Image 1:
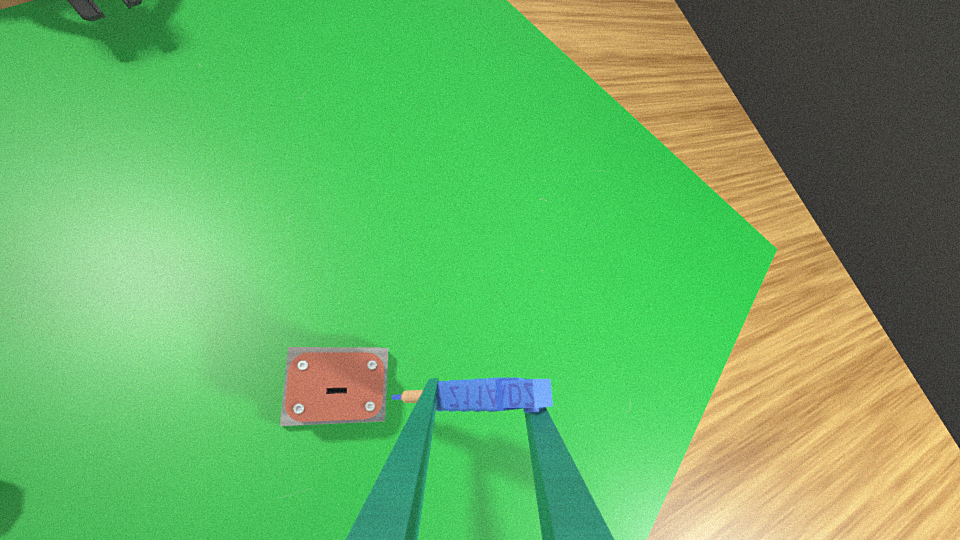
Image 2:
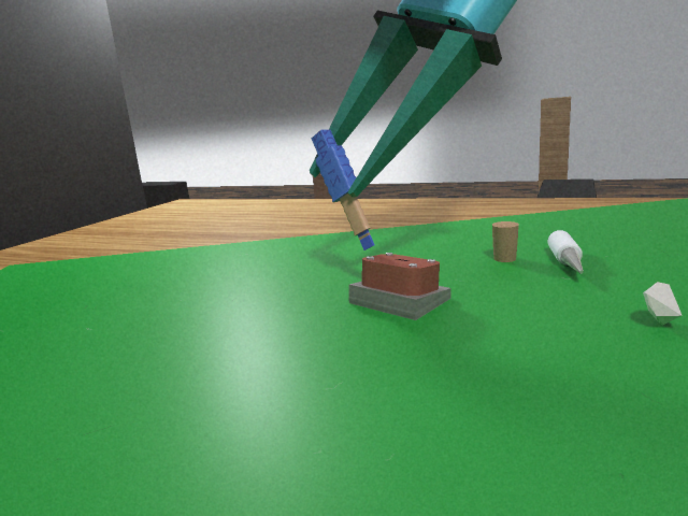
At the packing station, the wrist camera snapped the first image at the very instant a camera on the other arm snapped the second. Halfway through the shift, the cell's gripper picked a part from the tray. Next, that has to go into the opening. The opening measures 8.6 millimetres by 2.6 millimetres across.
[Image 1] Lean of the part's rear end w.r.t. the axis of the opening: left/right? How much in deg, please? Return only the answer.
right, 29 deg
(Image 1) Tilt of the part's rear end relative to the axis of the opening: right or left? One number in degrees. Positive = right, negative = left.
29
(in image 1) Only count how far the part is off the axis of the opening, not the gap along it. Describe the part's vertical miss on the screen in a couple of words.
Too far down
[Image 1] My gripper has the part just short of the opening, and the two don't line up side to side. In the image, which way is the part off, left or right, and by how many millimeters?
Right, 26.9 mm
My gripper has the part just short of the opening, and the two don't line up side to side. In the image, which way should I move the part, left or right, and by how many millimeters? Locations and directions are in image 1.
Left, 26.9 mm
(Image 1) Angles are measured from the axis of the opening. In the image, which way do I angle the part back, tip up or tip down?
Tip up
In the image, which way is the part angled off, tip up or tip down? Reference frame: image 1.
Tip down
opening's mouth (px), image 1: (336, 390)
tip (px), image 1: (399, 396)
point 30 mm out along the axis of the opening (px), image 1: (335, 394)
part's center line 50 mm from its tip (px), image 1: (480, 394)
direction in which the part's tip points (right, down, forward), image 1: [-0.73, 0.22, 0.64]
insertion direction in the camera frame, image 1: [-0.31, 0.22, 0.92]
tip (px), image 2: (369, 247)
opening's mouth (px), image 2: (402, 260)
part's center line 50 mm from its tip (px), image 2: (337, 174)
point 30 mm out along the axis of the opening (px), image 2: (404, 207)
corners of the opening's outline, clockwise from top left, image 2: (394, 259), (397, 258), (409, 260), (407, 261)
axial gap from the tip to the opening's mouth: 3.3 mm
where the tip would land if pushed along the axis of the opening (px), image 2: (369, 253)
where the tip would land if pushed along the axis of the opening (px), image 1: (398, 396)
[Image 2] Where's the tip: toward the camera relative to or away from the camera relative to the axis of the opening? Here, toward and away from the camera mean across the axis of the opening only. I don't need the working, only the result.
away
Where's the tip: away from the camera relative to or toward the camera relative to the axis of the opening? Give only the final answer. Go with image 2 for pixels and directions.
away
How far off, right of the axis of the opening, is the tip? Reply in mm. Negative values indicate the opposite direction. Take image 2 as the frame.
-19.5
